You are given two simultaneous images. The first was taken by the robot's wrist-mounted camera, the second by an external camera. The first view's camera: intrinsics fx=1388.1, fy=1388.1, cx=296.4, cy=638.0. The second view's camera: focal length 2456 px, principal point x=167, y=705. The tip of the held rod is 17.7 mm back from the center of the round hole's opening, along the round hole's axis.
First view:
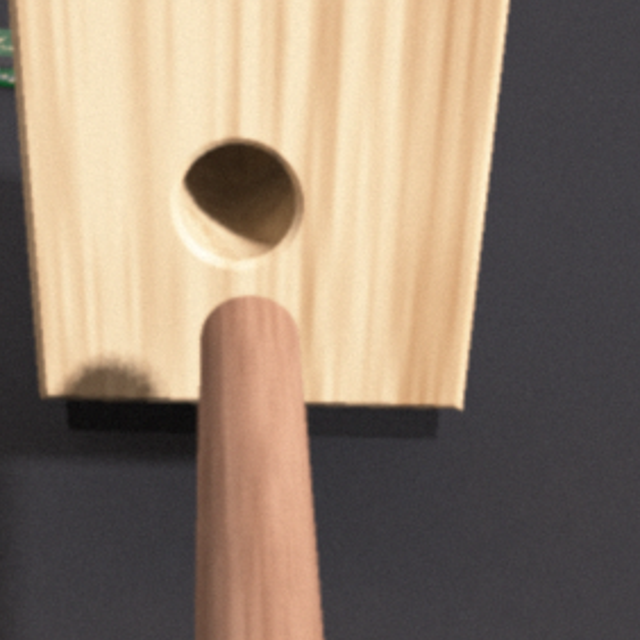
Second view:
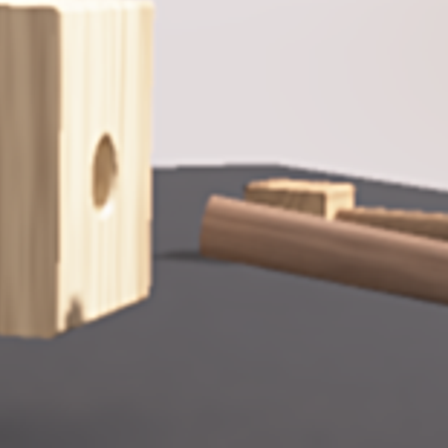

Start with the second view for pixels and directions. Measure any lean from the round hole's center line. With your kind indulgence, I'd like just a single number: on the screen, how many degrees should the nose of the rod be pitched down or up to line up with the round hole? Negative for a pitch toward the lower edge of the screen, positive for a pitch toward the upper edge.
-8°

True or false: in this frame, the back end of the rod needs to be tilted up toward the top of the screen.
True

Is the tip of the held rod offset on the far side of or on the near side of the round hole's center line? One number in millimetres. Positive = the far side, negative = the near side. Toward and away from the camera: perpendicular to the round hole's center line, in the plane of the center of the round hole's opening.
2.5

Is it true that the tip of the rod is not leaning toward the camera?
No

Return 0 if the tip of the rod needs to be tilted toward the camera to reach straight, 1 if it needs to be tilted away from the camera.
1
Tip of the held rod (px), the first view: x=249, y=339
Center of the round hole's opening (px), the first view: x=237, y=205
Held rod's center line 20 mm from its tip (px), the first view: x=253, y=459
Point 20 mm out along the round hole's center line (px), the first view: x=232, y=275
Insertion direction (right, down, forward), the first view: [-0.01, -0.59, 0.81]
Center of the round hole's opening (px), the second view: x=104, y=176
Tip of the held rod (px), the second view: x=208, y=226
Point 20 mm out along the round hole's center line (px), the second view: x=219, y=182
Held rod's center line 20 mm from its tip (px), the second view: x=324, y=249
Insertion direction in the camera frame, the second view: [-0.96, -0.11, 0.27]
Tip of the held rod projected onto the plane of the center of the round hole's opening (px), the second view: x=106, y=220
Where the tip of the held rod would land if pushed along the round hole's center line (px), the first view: x=252, y=273

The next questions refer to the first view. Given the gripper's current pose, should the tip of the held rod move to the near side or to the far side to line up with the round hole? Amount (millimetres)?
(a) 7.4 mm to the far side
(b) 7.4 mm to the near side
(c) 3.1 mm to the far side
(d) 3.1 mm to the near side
b
